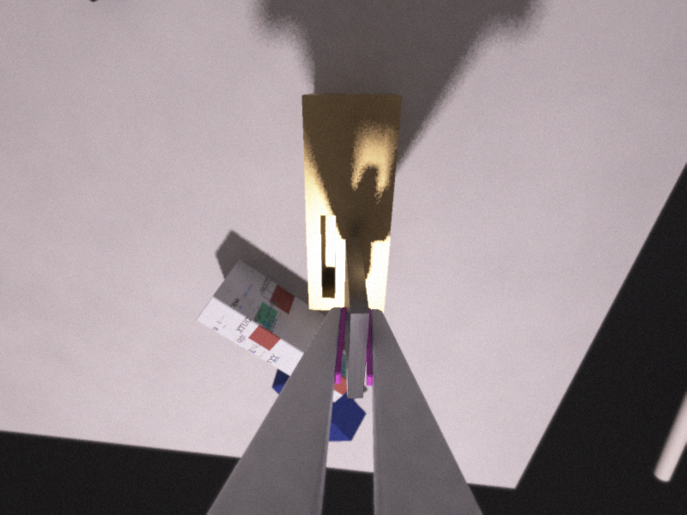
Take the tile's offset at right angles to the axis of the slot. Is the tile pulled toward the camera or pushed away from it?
pushed
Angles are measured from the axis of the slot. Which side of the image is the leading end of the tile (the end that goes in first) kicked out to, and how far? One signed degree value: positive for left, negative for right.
5.7°
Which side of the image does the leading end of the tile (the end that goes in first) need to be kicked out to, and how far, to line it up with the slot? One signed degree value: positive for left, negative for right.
-5.7°
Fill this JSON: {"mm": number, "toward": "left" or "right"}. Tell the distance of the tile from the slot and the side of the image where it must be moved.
{"mm": 13, "toward": "left"}
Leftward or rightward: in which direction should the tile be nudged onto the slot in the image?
Leftward
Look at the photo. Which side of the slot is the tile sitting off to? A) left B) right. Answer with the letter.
B
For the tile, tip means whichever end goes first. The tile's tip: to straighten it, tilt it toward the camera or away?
Away, by 6.1°.
